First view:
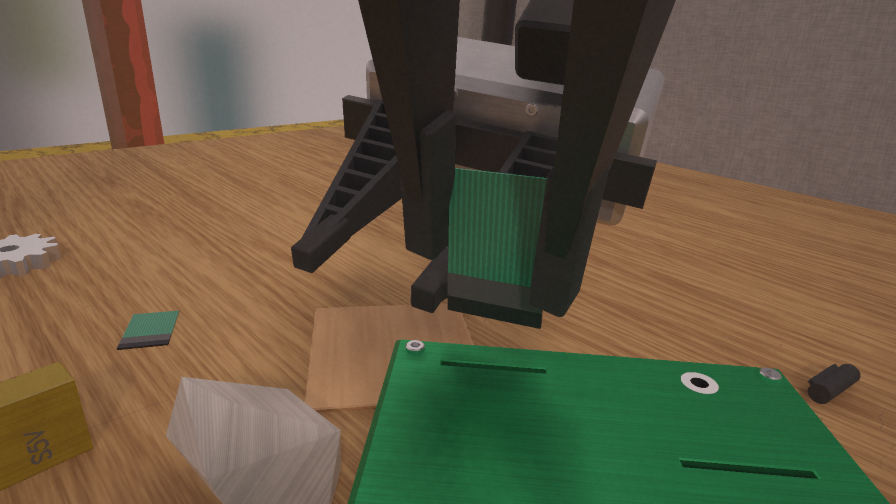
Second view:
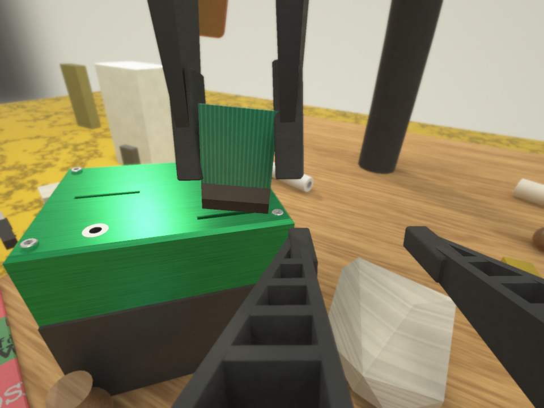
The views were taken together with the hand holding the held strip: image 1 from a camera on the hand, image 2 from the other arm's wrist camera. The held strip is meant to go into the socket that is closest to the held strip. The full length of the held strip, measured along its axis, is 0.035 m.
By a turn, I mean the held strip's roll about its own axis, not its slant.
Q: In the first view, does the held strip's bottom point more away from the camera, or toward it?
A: away
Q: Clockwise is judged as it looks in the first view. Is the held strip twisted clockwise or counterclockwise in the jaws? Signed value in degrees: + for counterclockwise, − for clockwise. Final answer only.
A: 8
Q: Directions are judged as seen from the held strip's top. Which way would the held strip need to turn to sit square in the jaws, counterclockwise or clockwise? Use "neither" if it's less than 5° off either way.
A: clockwise
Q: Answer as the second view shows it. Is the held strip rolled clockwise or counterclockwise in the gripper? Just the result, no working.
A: counterclockwise
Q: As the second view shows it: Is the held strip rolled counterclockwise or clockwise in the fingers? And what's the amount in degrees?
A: 8° counterclockwise
